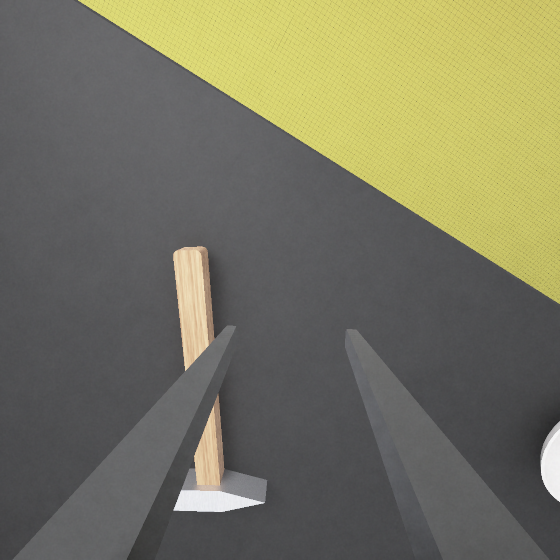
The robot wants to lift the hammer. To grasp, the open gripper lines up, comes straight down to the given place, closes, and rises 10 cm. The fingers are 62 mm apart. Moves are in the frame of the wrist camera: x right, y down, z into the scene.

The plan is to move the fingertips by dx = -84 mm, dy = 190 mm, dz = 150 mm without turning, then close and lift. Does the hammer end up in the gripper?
No

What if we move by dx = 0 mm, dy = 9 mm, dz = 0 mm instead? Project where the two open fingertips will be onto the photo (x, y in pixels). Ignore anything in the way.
(236, 349) and (344, 352)

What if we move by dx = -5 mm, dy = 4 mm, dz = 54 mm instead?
(240, 326) and (323, 329)
